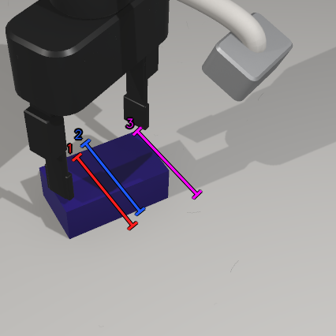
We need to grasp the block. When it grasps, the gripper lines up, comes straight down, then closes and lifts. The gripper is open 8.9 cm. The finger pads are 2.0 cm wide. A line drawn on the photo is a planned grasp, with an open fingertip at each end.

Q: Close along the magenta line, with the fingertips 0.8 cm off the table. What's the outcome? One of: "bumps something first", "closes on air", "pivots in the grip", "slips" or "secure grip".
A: closes on air
